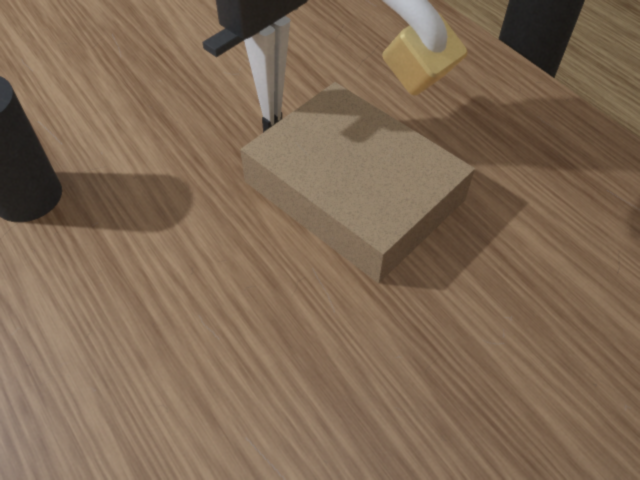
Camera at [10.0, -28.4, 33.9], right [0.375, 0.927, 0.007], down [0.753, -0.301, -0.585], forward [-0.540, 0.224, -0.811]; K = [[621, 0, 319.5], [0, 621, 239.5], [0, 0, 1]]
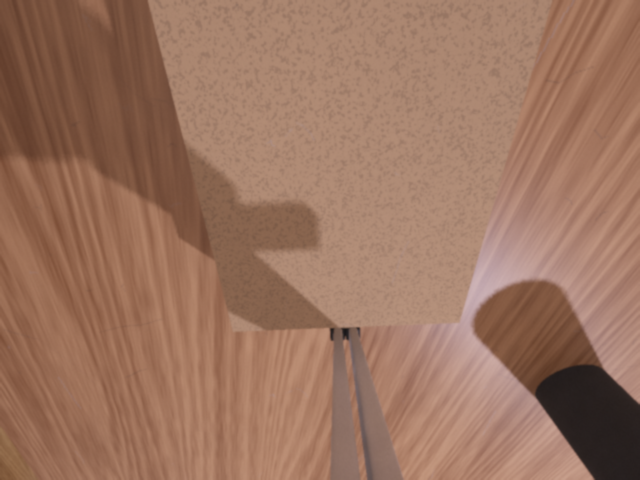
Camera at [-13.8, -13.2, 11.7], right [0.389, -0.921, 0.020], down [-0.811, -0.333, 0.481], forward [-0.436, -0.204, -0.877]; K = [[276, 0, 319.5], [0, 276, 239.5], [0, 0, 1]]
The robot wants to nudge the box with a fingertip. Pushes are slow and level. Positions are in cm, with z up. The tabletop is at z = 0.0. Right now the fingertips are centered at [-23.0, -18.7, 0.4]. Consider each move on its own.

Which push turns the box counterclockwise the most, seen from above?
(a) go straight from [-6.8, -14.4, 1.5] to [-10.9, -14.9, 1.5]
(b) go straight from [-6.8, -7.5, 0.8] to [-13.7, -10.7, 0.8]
(b)

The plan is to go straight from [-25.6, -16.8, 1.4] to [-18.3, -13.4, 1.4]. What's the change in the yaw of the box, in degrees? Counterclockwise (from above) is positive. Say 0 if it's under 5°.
-15

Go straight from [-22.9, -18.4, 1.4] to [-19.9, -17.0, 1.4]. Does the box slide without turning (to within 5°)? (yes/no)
yes

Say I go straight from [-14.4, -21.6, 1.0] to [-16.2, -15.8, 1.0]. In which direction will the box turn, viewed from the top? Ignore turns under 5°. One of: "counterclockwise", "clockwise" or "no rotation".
clockwise

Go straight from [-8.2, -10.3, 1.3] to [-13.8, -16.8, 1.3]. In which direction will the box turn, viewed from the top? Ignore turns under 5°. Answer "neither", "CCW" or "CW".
CW
